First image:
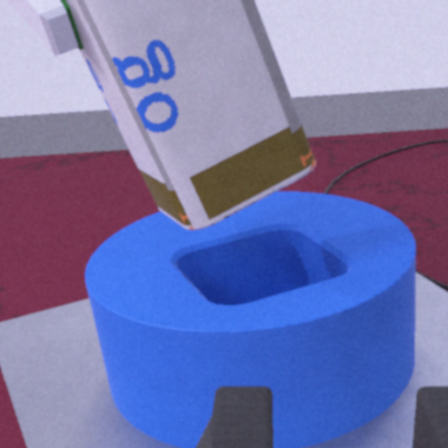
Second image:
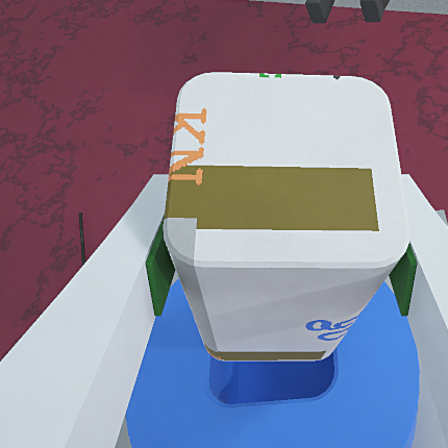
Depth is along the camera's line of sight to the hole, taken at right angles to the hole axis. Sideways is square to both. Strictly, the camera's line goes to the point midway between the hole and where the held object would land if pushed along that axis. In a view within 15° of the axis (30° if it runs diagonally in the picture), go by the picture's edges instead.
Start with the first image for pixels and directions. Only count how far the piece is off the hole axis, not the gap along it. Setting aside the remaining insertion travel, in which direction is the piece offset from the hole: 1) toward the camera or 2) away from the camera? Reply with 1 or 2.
1

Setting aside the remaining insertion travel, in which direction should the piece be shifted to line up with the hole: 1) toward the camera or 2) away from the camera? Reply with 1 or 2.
2

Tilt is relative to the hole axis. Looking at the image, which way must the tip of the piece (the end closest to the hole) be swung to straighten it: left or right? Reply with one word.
left

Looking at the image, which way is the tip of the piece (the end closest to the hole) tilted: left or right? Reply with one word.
right

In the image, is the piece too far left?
Yes
